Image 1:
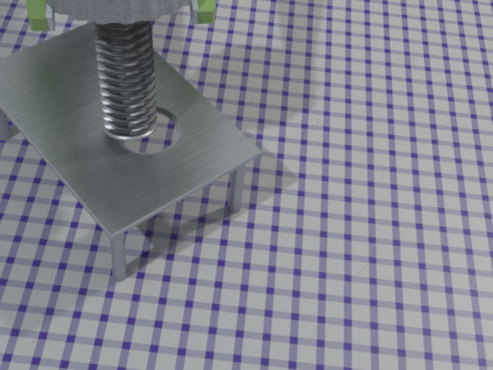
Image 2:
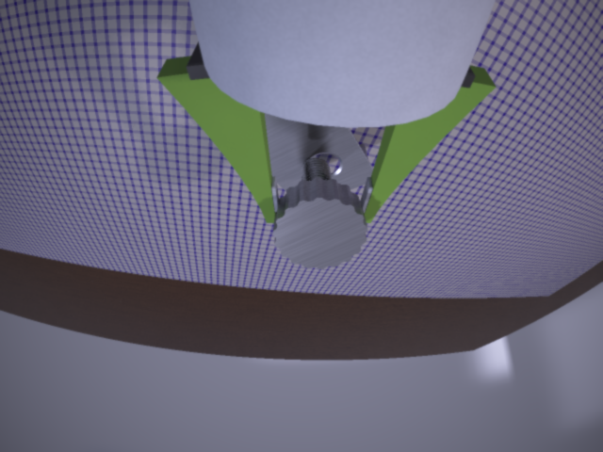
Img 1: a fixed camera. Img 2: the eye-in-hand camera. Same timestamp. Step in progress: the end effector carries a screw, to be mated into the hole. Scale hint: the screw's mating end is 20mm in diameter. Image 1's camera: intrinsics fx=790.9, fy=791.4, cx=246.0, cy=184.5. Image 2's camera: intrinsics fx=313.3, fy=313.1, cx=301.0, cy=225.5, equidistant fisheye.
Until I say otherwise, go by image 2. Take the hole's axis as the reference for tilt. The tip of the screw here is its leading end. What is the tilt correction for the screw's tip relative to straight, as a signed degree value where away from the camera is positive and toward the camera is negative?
-15°
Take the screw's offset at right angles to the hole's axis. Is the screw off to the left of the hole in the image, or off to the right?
It's off to the left.
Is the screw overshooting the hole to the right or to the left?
left
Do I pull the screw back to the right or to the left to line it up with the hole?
right
